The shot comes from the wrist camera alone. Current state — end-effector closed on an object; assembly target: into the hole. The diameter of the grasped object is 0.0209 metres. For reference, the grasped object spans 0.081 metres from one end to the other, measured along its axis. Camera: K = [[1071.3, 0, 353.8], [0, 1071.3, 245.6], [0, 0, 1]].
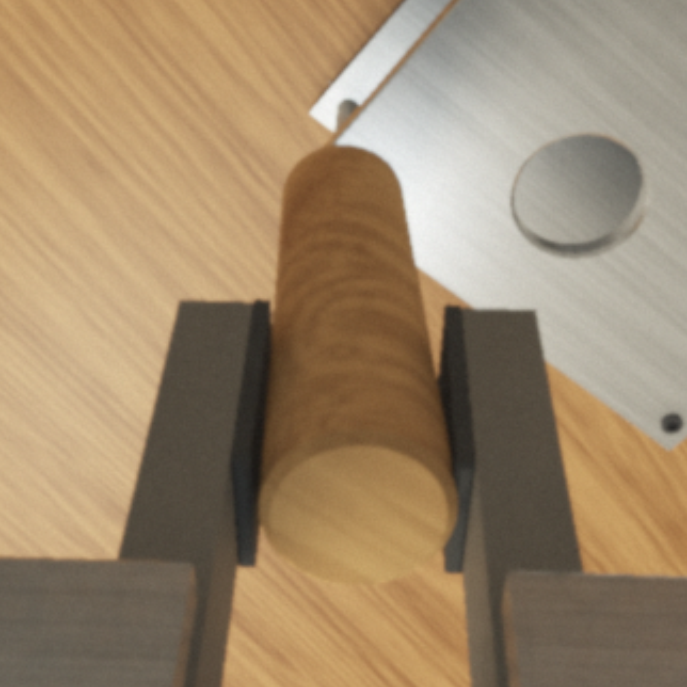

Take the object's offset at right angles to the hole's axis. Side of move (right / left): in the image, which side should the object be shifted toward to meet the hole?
Right

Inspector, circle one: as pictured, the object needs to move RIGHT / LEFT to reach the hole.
Right

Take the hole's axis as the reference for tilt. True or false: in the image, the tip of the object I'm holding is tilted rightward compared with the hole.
False

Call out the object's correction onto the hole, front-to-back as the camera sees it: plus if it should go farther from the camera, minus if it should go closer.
+9.7 mm

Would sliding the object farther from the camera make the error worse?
No
